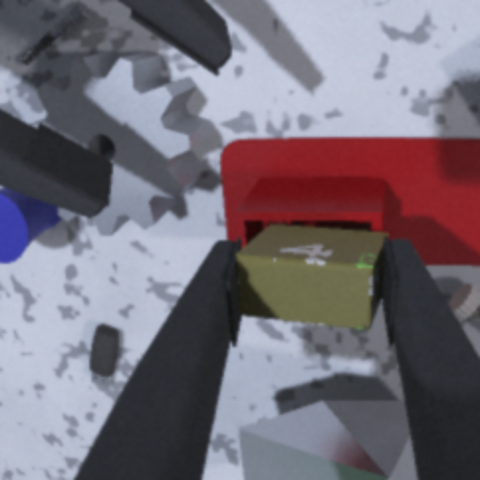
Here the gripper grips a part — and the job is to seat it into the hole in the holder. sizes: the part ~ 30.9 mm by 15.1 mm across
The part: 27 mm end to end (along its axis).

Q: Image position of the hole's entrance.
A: (308, 252)
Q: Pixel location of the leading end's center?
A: (328, 255)
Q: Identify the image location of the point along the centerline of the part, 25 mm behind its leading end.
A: (304, 289)
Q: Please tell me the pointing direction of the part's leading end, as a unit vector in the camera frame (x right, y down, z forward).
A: [0.22, -0.34, 0.91]
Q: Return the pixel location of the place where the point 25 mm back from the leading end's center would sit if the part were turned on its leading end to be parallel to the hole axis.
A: (317, 299)
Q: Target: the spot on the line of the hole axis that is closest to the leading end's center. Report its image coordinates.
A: (307, 257)
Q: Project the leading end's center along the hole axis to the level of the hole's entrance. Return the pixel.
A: (329, 250)
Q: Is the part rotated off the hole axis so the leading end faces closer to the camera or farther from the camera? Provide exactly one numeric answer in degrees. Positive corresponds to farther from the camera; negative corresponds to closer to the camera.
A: 3
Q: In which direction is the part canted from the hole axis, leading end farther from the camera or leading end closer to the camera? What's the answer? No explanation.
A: farther
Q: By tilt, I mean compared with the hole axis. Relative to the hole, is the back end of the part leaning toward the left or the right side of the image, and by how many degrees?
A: Toward the left side, 8 degrees
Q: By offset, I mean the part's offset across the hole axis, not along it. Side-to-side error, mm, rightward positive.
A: 5.2 mm
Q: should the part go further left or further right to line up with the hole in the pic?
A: further left
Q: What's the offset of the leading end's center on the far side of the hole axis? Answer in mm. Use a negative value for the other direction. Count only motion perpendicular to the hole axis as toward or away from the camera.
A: -2.2
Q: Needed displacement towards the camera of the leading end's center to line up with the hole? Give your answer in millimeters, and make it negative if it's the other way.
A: -2.2
